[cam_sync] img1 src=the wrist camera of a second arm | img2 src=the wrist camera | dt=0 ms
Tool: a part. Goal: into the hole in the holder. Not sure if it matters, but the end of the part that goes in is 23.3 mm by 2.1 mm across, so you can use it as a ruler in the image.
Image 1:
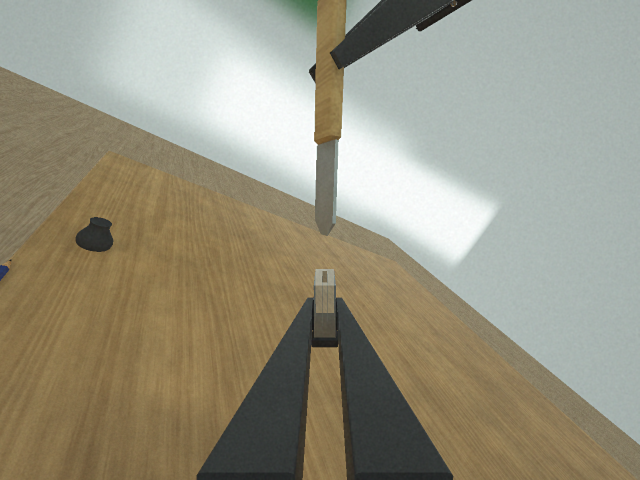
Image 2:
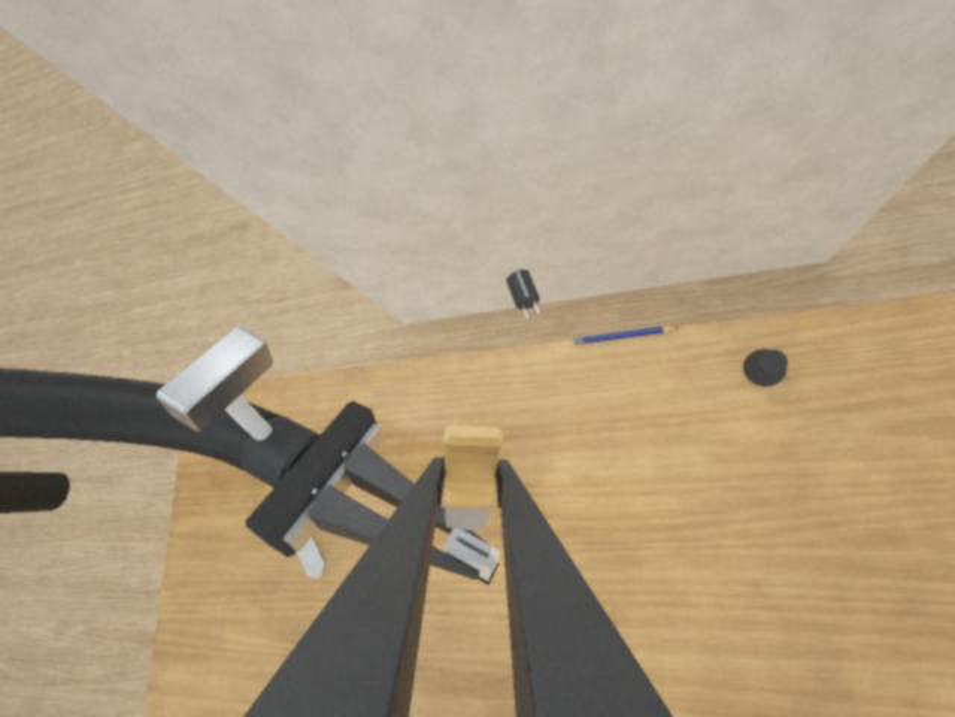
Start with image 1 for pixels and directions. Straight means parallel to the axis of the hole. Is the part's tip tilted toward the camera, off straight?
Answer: Yes.
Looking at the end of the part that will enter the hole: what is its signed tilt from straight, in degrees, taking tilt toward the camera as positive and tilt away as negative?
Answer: 1.9°
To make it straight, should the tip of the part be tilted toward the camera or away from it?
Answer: The tip should be tilted 1.9° away from the camera.
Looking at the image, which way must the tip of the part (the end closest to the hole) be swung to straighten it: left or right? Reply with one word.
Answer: right
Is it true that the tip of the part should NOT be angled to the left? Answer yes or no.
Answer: yes
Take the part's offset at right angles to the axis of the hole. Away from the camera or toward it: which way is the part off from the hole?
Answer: toward
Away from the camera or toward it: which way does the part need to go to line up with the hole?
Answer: away
